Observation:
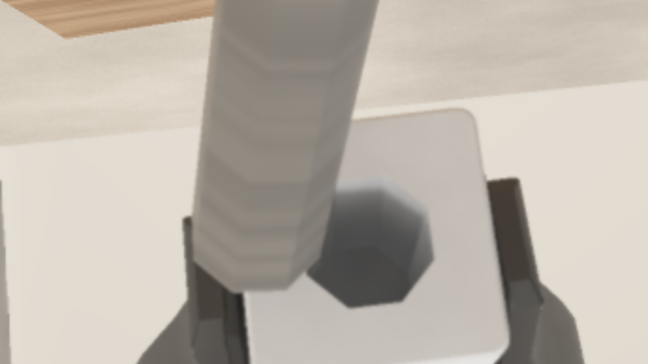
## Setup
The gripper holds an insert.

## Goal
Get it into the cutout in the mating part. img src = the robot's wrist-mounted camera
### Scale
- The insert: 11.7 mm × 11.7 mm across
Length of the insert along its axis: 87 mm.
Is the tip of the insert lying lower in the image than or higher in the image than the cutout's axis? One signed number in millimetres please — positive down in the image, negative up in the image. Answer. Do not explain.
+1.0
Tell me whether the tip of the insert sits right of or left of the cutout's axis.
left
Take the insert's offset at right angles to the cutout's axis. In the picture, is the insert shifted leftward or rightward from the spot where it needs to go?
It's shifted leftward.
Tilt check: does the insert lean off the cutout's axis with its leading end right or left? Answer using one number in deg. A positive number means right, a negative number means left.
-6
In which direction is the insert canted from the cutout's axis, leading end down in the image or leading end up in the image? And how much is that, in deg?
down, 20 degrees
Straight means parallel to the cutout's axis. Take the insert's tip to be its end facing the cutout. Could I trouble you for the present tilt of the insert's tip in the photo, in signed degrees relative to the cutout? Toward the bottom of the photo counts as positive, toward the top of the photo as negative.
+20°
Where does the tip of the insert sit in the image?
(255, 235)
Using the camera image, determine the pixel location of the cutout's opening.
(367, 241)
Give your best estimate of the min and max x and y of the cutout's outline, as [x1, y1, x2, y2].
[301, 176, 433, 307]
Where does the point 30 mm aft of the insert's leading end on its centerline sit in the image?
(288, 42)
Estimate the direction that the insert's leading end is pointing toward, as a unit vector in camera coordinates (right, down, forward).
[-0.15, 0.65, 0.75]
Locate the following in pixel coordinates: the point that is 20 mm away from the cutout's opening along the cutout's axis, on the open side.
(373, 199)
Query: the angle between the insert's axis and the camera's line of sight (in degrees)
31 degrees
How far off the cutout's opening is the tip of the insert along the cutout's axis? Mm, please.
Can't tell exactly when looking along the axis: about 4 to 22 mm. A side view would settle it.
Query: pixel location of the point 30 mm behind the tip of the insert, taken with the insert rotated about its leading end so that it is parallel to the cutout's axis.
(240, 161)
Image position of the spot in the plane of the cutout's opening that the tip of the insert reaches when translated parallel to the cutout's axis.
(258, 250)
